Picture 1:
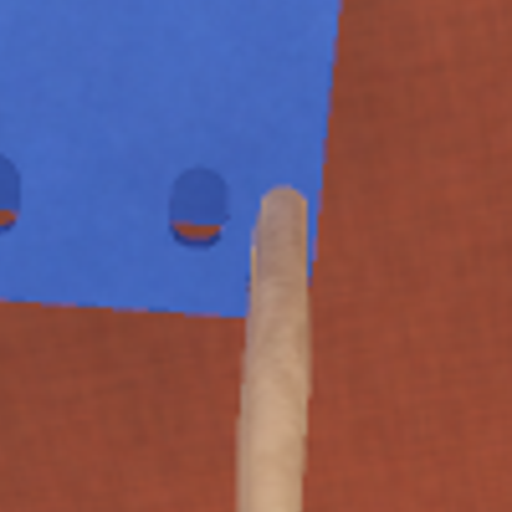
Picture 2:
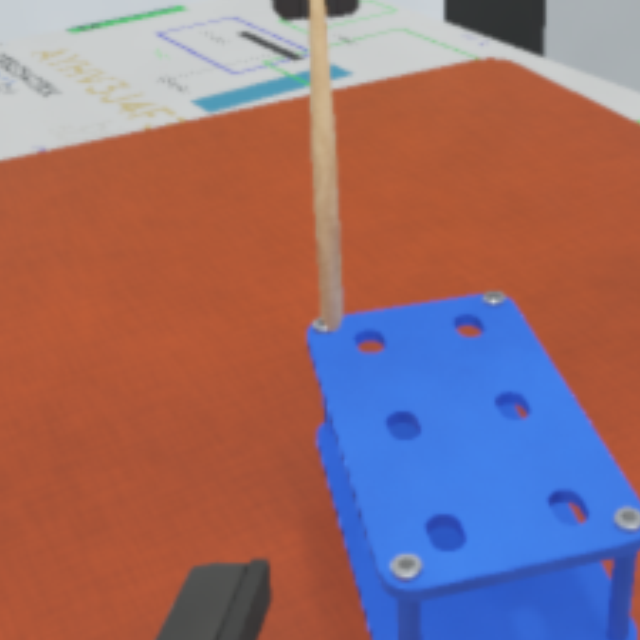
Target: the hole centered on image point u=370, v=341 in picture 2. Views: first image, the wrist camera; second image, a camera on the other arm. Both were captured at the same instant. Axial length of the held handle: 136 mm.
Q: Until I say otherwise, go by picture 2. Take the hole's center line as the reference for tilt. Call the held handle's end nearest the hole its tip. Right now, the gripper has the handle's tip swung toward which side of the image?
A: Left
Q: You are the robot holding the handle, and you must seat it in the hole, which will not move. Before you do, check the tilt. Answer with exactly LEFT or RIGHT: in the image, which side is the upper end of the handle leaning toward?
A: RIGHT
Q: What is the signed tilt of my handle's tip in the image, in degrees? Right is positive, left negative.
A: -2°
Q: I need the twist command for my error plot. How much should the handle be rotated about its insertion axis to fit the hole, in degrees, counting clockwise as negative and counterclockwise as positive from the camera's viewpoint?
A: 9°
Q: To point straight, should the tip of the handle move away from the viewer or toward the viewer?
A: away
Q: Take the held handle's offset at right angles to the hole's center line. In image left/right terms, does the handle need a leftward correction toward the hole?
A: No
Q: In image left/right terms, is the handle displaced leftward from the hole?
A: Yes
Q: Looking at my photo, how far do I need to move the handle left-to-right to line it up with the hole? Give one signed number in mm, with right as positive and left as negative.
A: +10 mm
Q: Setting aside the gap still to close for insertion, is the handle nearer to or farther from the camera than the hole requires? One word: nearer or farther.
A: nearer
